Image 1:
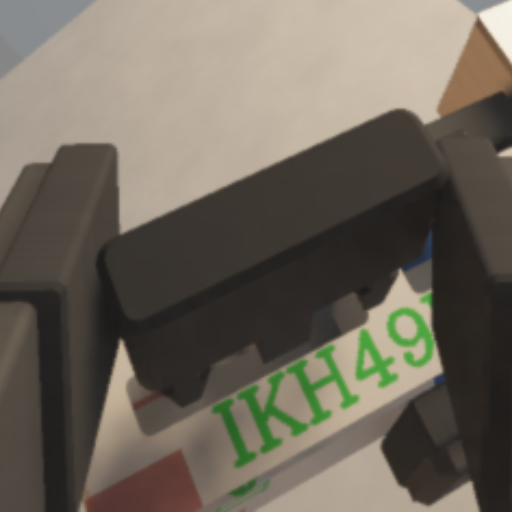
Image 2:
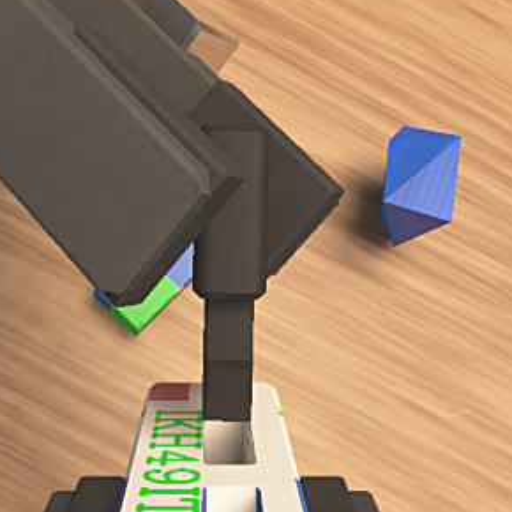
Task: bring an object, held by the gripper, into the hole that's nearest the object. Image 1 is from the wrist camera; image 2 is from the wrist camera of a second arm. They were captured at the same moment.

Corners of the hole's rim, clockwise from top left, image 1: (122,381), (345,269), (372,320), (144,440)
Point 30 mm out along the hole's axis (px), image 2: (228,232)
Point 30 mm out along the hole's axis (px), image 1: (271,264)
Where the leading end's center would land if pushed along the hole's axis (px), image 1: (271,341)
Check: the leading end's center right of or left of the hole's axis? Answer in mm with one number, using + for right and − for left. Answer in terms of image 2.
-0.2
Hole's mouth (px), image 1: (251,349)
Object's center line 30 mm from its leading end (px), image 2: (230,197)
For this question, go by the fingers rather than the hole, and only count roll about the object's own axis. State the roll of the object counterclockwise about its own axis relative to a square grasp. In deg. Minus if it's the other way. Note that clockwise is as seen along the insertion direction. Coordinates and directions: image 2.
25
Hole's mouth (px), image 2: (227,425)
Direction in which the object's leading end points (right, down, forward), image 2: [-0.02, 1.00, 0.08]
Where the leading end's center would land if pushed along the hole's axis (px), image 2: (226,431)
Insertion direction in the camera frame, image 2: [0.00, 0.99, 0.16]
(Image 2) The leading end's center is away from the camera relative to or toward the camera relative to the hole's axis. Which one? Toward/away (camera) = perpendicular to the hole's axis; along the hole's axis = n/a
Toward
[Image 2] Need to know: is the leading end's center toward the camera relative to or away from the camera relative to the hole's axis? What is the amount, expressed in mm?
Toward, 2.9 mm
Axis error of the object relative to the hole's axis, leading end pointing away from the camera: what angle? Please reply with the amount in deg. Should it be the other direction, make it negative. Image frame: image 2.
-5
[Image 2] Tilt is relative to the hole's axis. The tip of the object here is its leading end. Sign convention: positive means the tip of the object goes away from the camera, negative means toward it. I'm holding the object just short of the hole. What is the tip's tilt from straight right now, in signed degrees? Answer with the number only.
-5
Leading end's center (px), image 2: (226,398)
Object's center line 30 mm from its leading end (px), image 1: (277,242)
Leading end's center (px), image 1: (275,328)
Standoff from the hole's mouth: 5.3 mm
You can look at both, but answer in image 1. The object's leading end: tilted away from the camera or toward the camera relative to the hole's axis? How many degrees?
Away, 2°
